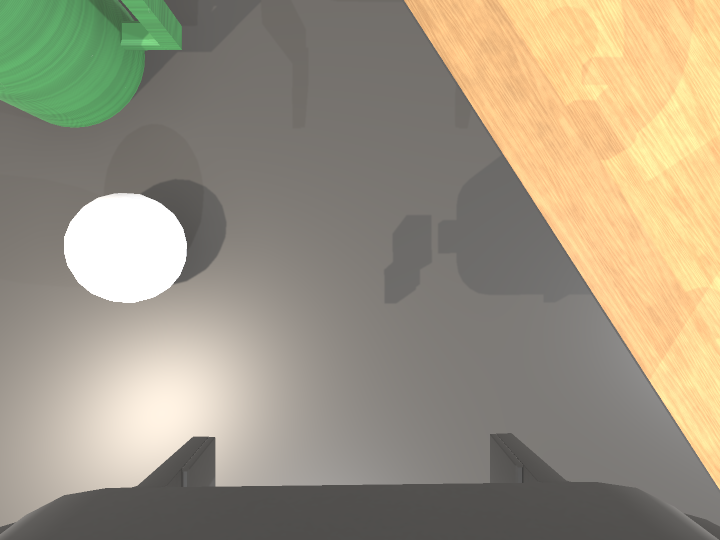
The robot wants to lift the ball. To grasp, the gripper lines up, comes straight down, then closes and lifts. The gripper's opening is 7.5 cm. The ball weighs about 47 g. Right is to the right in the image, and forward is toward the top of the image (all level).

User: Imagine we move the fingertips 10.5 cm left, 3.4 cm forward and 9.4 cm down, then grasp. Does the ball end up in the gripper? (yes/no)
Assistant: no

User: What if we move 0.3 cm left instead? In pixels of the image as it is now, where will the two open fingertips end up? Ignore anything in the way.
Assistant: [205, 468] and [479, 464]
